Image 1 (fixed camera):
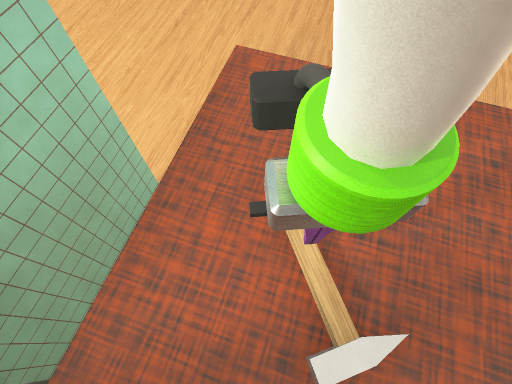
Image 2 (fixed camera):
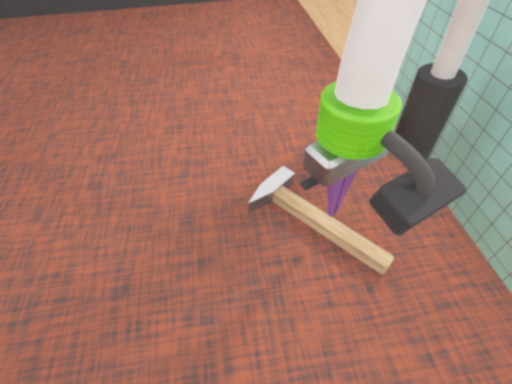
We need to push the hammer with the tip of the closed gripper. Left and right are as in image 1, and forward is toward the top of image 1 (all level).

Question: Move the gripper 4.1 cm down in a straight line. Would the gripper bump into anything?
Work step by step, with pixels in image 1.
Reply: Path of the gripper's tip: (310, 241) to (302, 254)
Height above the table: 3.2 cm to -0.8 cm
After 1.7 cm, a finger hits the hammer at (307, 249).
Answer: Yes
